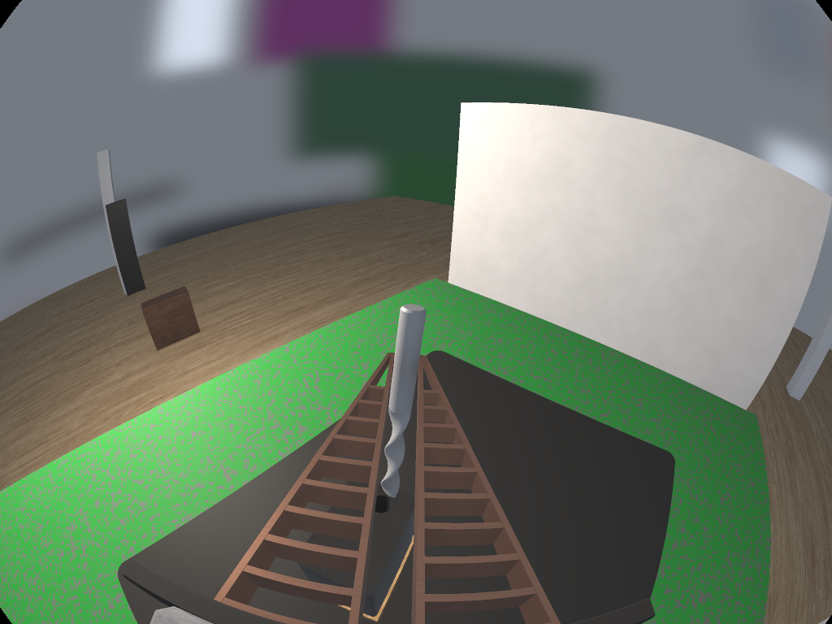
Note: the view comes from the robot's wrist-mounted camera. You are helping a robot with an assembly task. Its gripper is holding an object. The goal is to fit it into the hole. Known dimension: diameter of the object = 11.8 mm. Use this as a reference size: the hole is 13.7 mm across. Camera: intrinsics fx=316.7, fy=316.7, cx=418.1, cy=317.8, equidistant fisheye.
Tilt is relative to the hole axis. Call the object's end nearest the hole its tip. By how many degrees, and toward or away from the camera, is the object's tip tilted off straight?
5 degrees, toward the camera.
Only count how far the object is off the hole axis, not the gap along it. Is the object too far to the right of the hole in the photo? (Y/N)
Y
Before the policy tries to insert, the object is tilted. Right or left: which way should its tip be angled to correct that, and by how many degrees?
Right, 4 degrees
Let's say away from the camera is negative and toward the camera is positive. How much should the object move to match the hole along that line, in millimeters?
+7.8 mm
